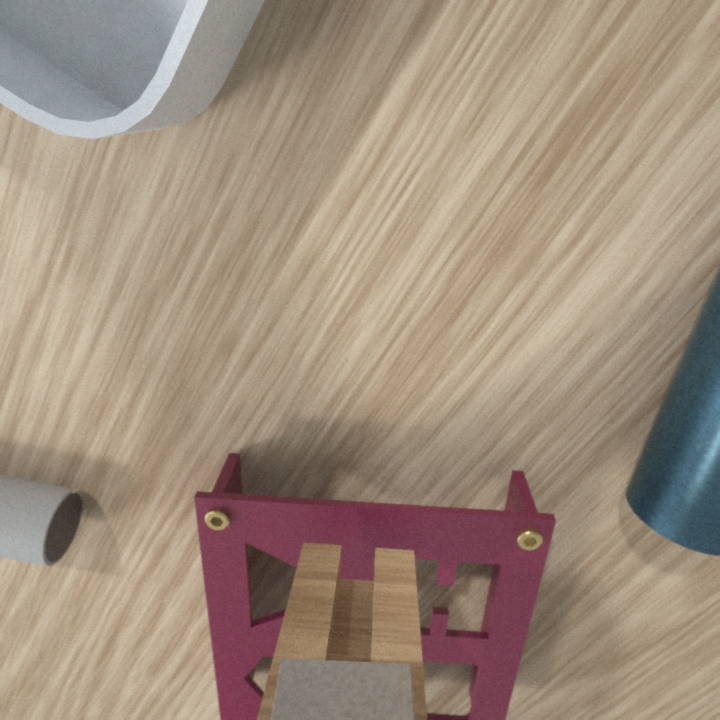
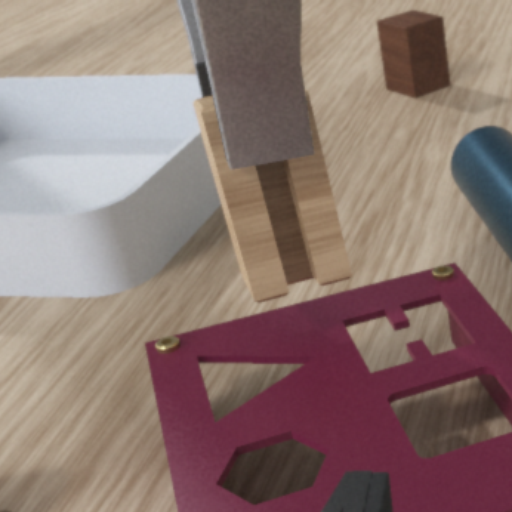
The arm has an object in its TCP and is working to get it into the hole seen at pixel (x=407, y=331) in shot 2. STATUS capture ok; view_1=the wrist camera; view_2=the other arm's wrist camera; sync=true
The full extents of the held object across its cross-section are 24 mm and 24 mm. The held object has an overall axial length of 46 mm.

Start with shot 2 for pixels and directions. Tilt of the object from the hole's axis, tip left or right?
Right

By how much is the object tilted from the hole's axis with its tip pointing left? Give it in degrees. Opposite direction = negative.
-3

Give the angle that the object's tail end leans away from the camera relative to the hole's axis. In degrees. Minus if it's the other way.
11

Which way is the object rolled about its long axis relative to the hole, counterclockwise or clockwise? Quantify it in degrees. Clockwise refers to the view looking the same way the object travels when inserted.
0°

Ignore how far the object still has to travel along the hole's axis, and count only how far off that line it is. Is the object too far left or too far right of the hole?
left

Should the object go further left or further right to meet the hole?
right

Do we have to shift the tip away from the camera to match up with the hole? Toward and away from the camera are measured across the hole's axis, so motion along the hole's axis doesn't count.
No

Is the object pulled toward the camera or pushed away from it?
pushed
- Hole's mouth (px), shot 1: (443, 600)
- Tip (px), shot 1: (356, 591)
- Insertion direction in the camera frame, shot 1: [0.05, -0.43, 0.90]
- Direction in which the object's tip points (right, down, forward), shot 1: [0.05, -0.25, 0.97]
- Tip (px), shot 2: (296, 279)
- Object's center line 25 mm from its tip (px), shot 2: (271, 182)
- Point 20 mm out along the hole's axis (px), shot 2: (396, 261)
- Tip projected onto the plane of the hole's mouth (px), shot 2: (306, 324)
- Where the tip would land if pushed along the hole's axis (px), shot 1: (359, 547)

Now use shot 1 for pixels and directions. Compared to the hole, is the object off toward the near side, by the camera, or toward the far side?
Toward the near side, 18.3 mm.

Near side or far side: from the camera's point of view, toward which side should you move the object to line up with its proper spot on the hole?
Far side
